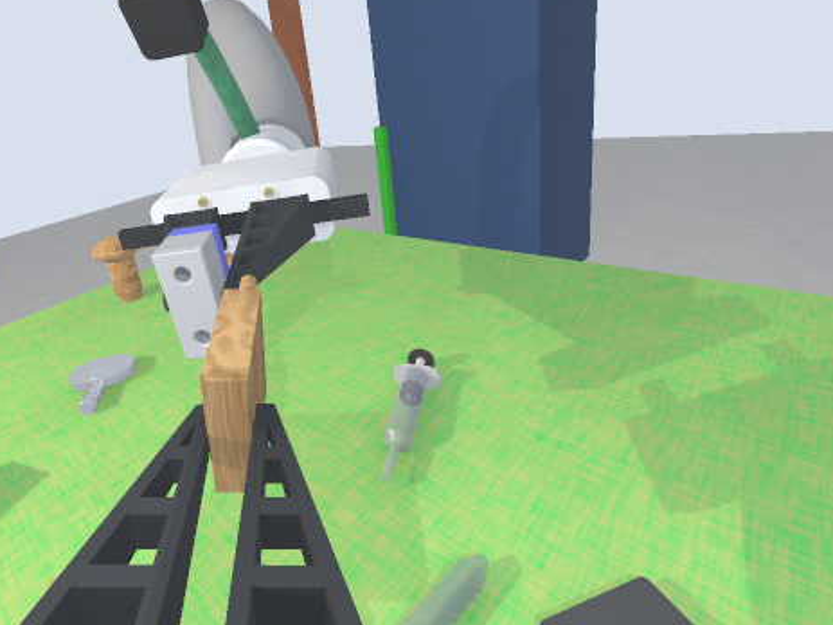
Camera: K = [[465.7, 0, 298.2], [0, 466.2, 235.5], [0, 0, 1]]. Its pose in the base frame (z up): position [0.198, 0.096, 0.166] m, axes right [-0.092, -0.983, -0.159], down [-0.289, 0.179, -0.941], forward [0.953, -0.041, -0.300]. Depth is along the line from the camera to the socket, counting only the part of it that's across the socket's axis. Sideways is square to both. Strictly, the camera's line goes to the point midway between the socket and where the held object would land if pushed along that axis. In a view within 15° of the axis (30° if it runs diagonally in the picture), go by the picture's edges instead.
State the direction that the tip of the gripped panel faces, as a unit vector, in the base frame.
[0.98, -0.12, 0.15]
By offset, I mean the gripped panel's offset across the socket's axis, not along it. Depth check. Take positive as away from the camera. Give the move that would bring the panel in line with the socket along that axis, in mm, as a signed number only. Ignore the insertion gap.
+9.0
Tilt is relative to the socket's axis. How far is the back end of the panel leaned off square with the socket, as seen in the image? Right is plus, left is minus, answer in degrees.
4.9°
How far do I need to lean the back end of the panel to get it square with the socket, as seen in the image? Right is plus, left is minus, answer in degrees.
-4.9°
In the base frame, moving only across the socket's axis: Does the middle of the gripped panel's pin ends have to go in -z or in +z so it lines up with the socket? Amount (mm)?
+z, 2.6 mm
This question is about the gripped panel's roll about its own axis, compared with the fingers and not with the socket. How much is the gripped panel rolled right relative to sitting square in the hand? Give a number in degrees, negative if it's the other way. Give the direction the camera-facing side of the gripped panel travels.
0.0
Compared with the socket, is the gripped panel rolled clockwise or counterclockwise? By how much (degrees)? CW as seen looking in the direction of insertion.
clockwise, 10.1 degrees
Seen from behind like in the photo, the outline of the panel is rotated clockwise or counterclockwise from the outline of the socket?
clockwise
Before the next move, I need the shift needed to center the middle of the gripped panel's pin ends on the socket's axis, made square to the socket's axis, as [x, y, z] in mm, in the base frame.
[3.8, 20.4, 2.6]
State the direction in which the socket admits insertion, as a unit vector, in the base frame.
[0.98, -0.19, 0.10]
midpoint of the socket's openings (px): (192, 308)
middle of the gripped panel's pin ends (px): (251, 313)
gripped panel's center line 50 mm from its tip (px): (230, 439)
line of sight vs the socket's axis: 37.2 degrees
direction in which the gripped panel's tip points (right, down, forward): [0.01, -0.45, 0.89]
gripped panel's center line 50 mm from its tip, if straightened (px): (214, 432)
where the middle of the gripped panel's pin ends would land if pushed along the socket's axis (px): (252, 308)
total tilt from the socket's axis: 4.9 degrees
